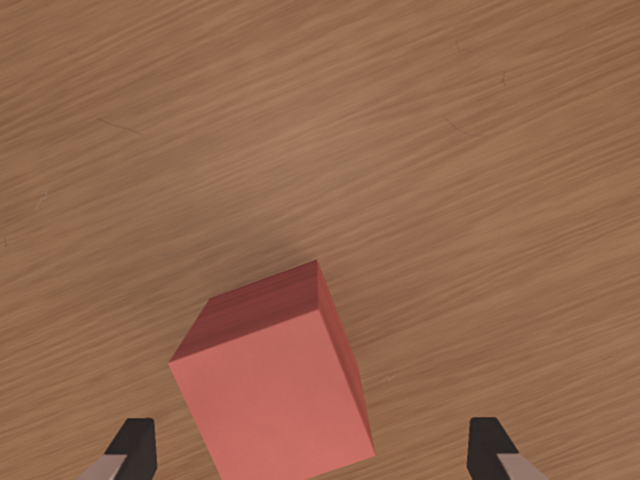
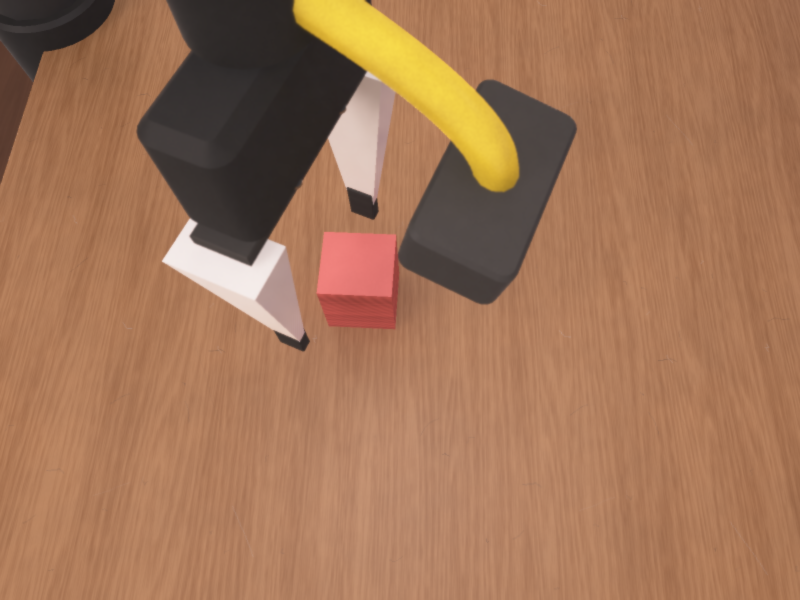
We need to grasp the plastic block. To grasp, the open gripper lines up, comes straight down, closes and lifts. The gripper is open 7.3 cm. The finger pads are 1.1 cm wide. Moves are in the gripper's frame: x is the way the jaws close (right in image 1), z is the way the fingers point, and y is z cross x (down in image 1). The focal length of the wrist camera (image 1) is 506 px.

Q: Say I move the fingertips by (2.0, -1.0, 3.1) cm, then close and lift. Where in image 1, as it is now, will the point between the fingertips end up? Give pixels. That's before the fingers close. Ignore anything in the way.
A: (382, 348)

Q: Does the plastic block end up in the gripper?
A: No.

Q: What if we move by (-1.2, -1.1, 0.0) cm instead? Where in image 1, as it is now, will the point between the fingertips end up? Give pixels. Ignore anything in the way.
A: (260, 402)
